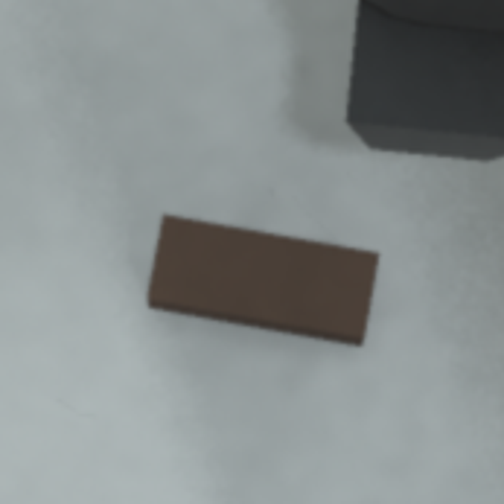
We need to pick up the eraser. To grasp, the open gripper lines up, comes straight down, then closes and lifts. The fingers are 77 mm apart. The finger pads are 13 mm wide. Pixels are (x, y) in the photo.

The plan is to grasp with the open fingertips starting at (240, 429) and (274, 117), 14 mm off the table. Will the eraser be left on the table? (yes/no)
yes
